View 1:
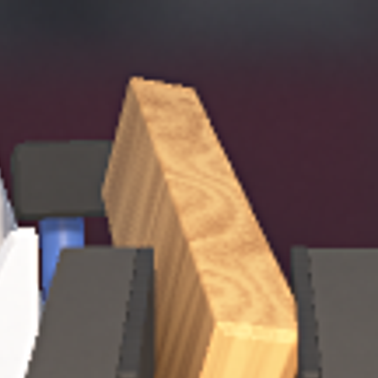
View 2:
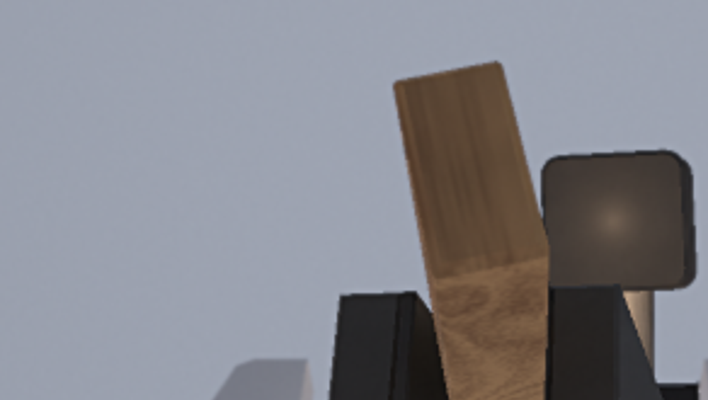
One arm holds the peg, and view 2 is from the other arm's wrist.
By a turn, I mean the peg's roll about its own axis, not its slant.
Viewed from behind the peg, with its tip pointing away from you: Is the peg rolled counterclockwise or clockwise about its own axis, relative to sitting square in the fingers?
Clockwise
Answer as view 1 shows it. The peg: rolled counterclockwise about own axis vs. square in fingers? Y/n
No
